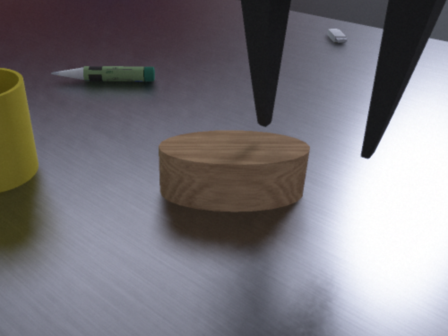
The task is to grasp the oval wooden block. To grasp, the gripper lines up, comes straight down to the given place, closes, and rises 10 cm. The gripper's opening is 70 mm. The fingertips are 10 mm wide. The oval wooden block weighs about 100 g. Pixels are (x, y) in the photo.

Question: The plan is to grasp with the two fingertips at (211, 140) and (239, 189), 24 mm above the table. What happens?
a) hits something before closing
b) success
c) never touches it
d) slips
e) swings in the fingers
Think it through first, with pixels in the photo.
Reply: Way in: clear.
The fingers overlap it by 16 mm from their tips.
Width at the pads: 52 mm
Once gripped, the pads press on it about 5° from head-on.
Weight: about 100 g
Center of mass: (232, 169), 6 mm horizontally from the middle of where it's gripped
The pads can hold that.
Answer: b
